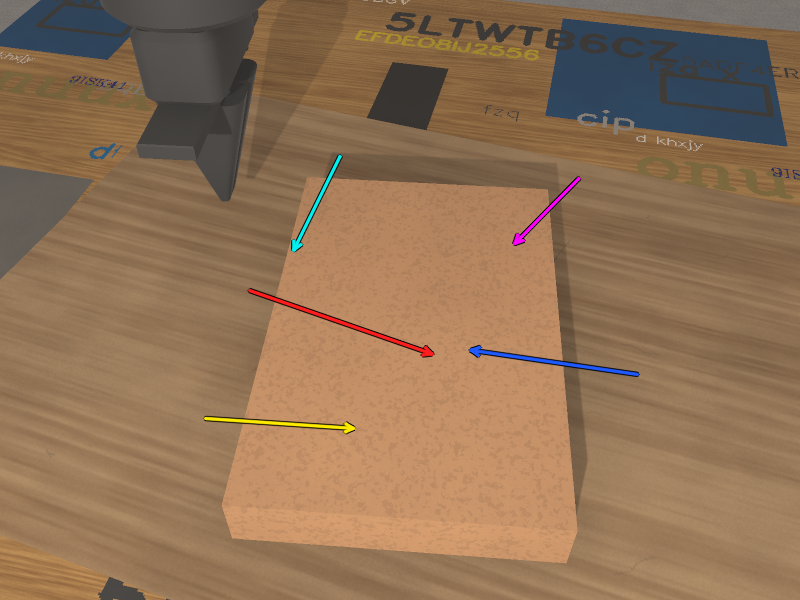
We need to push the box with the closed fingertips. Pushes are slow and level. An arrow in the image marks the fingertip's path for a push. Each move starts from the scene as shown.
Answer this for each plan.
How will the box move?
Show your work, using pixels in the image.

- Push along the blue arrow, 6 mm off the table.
Center of mass: (414, 336)
Path: (637, 374) to (471, 350)
Looking along the push, its line passes 1 mm right of the center of mass.
That leaves almost no lever to turn it.
Answer: It slides along with almost no turn.

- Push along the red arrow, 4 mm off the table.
Center of mass: (414, 336)
Path: (249, 290) to (431, 353)
The line of the push goes through the center of mass.
That leaves almost no lever to turn it.
Answer: It slides along with almost no turn.

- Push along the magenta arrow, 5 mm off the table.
Center of mass: (414, 336)
Path: (578, 178) to (515, 243)
The line of the push goes through the center of mass.
That leaves almost no lever to turn it.
Answer: It slides along with almost no turn.
